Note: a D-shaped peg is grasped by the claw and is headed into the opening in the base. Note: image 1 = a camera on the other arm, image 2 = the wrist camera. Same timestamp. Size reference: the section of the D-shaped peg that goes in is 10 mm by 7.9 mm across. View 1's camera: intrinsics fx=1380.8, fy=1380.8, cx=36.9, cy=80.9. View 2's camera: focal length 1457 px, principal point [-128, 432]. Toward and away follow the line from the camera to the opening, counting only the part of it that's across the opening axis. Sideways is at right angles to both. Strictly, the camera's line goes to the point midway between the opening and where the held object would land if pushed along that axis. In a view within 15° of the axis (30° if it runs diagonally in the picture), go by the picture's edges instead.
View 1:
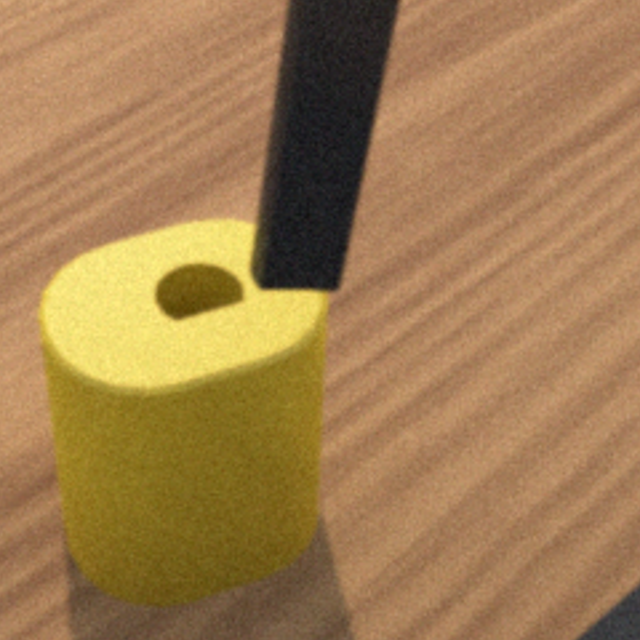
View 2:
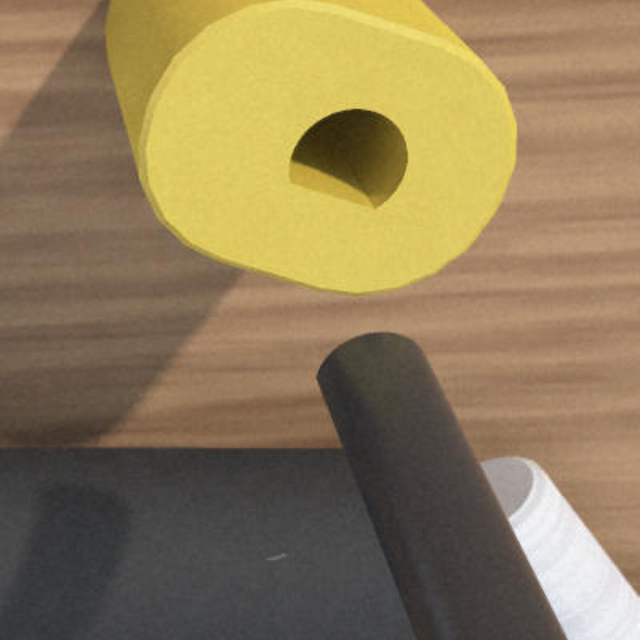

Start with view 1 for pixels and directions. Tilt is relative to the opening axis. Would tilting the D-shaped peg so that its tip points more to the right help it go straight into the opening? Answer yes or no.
yes
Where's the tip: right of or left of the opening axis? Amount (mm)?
Right, 10.9 mm
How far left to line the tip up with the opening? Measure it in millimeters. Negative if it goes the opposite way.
10.9
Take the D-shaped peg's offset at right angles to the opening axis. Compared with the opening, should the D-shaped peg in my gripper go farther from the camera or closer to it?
It should go farther from the camera.
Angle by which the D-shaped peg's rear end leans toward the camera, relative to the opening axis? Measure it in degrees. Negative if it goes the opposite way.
3.4
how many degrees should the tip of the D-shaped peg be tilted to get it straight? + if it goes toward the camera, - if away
+3.4°
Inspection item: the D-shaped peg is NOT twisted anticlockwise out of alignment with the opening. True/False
True
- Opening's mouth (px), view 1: [199, 293]
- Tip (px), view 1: [296, 271]
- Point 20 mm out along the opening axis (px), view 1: [195, 165]
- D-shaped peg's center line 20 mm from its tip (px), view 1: [320, 132]
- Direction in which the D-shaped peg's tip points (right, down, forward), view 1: [0.00, 0.77, 0.63]
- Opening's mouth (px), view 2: [348, 165]
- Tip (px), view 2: [371, 378]
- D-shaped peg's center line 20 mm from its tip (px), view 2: [434, 522]
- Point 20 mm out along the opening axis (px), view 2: [401, 252]
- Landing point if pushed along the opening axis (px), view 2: [338, 310]
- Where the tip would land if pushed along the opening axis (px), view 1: [293, 360]
